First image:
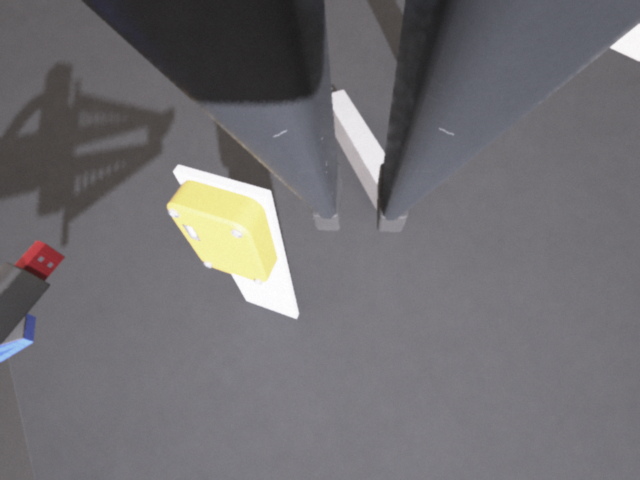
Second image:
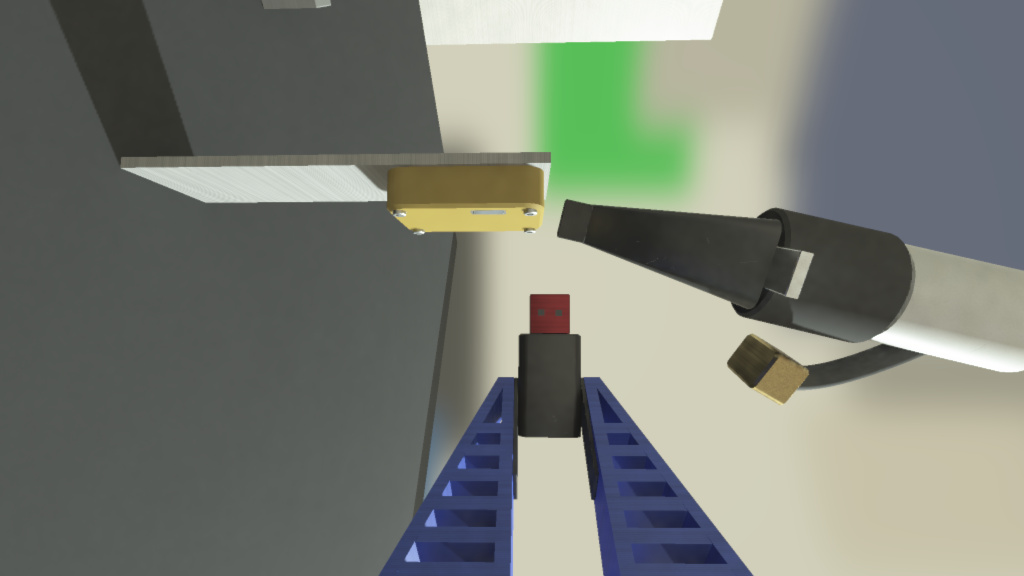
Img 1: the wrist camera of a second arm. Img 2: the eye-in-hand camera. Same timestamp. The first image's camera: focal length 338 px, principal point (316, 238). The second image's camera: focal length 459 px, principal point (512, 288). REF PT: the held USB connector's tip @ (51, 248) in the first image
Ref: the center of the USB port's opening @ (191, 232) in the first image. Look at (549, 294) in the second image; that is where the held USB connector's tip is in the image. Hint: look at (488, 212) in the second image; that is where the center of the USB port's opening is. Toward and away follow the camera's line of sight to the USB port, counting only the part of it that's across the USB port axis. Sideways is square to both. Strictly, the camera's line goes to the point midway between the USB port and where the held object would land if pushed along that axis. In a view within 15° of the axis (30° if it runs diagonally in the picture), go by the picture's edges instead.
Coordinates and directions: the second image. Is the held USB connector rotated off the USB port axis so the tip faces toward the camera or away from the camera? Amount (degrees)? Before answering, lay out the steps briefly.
Tip at (549, 294)
30 mm back along its center line: (549, 394)
If it were straight, that would be at (550, 394)
The difference has a component of 0.2 px toward the camera
At about 0.51 px/mm, that's 0.2 / 0.51 = 0.4 mm
Its tail end leans asin(0.4 / 30) = 1° that way, so its tip points away from the camera
Final answer: Away, 1°
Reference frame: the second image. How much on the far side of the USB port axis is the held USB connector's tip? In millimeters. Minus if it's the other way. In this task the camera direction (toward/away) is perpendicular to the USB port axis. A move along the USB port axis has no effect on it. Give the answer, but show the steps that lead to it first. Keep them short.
The second image: tip at (549, 294), USB port at (488, 212)
The first image: tip at (51, 248), USB port at (191, 232)
Let g be the gap along the axis, d the offset away from the second image's camera, and s the offset to the right in the second image
s ≈ 21.0 mm
In the second image it looks 24.6 mm out along the axis: 0.97 g + 0.26 d - 0.02 s = 24.6
In the first image it looks -42.5 mm across the axis (right is positive): 0.85 d - 0.53 s = -42.5
Solving: g = 35.7 mm, d = -36.9 mm
Final answer: -36.9
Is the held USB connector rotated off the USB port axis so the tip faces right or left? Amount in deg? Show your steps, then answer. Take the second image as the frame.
Tip at (549, 294)
30 mm back along its center line: (549, 394)
If it were straight, that would be at (550, 394)
The difference has a component of 1.0 px left
At about 3.34 px/mm, that's 1.0 / 3.34 = 0.3 mm
Its tail end leans asin(0.3 / 30) = 1° that way, so its tip points right
Final answer: Right, 1°
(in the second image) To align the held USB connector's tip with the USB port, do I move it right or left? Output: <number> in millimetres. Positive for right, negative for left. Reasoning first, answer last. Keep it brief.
Tip at (549, 294), USB port at (488, 212)
Gap along the axis ≈ 35.6 mm
Pushed straight in, it lands at (548, 181)
Its miss has a component of 59.4 px right
Scale that way ≈ 2.83 px/mm
Offset = 59.4 / 2.83 = 21.0 mm
Final answer: -21.0
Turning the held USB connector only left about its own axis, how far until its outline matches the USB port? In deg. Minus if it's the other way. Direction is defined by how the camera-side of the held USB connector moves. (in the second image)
1
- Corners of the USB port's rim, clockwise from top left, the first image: (183, 224), (191, 227), (199, 240), (191, 237)
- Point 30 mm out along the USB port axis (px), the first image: (156, 285)
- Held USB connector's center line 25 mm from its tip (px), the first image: (3, 303)
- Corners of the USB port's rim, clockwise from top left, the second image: (472, 210), (503, 210), (504, 213), (473, 214)
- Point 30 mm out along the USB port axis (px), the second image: (488, 288)
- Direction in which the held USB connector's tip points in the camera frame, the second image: [0.01, -0.99, 0.11]
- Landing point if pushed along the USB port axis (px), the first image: (107, 185)
